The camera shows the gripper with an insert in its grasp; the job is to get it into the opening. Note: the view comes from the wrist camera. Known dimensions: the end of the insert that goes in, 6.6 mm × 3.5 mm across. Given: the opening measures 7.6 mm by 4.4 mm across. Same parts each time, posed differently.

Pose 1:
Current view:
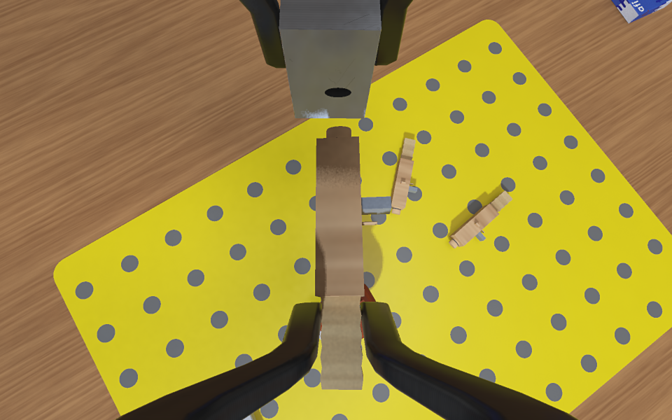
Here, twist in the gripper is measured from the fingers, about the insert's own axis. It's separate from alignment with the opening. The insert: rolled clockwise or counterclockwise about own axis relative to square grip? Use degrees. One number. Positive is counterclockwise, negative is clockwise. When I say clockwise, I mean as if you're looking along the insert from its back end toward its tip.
4
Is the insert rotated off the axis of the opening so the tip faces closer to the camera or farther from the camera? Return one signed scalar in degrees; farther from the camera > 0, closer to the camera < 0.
0
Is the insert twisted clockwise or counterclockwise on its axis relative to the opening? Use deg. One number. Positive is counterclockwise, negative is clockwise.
6
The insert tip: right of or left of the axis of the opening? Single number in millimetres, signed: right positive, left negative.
0.1
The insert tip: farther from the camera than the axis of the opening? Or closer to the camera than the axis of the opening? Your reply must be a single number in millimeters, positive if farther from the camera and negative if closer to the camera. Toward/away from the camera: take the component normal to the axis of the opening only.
-1.9

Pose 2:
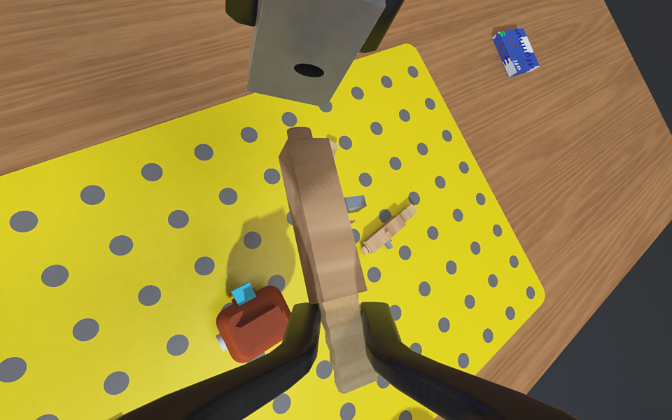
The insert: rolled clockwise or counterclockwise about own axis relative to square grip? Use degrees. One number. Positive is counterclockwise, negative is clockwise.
-24
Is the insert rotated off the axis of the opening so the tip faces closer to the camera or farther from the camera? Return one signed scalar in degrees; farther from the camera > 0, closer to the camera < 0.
-2
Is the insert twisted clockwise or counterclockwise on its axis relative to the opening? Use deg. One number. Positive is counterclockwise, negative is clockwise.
-2
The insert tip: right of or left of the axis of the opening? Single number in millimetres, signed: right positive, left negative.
-2.3
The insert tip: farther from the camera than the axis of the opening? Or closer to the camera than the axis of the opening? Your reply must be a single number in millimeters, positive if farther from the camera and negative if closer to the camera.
8.5

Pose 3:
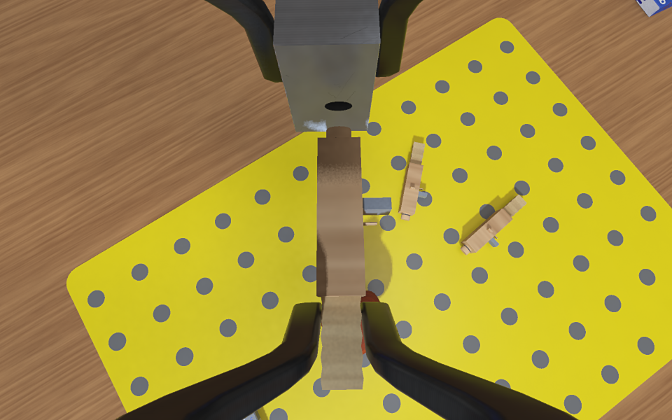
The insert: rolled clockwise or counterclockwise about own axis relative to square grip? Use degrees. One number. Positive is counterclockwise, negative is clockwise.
0
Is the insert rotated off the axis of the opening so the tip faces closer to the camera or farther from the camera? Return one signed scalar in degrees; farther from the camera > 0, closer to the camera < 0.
0
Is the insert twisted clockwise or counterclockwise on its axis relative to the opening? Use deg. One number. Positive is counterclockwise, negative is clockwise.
0
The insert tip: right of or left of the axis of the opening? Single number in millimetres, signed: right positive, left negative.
0.0
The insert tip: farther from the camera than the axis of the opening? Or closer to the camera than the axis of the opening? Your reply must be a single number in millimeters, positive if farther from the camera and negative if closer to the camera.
0.0

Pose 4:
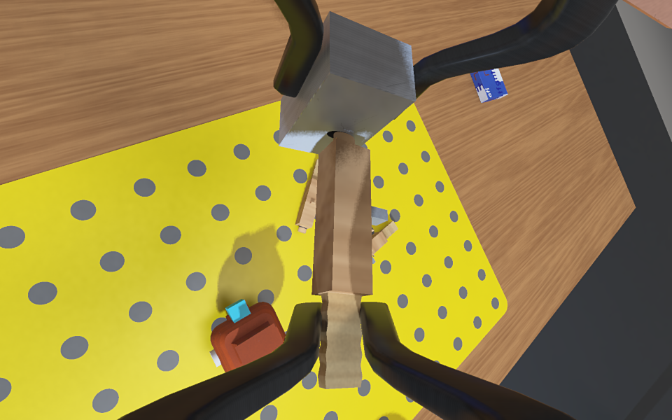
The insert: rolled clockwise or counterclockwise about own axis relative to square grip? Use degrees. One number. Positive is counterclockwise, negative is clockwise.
-31
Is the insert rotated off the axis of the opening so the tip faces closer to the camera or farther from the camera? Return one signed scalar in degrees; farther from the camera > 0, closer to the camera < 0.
5
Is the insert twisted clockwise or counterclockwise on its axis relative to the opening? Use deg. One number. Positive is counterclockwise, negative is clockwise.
-4
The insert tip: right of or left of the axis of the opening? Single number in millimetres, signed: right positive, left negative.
1.3
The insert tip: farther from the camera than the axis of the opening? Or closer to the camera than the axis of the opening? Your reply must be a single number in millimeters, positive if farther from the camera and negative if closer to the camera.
-0.2

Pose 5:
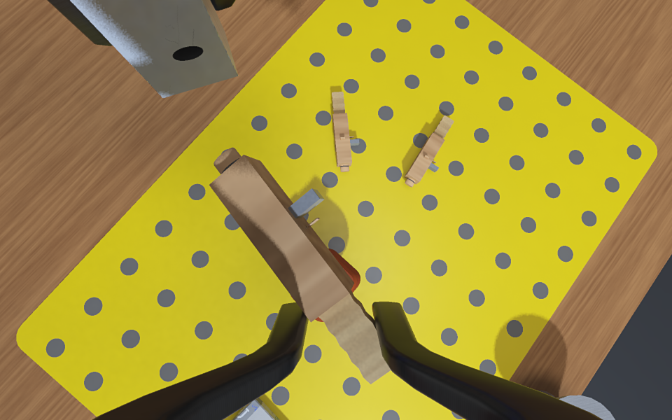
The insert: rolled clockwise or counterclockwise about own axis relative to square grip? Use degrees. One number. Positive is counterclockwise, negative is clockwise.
11
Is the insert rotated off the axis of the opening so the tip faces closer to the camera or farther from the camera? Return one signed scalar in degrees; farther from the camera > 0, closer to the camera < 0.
0
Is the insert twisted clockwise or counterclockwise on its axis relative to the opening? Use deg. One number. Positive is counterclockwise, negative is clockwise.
14
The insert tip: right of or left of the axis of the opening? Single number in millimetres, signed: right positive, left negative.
1.7
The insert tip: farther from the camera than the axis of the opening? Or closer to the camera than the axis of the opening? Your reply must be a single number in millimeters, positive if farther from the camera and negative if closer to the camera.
2.3
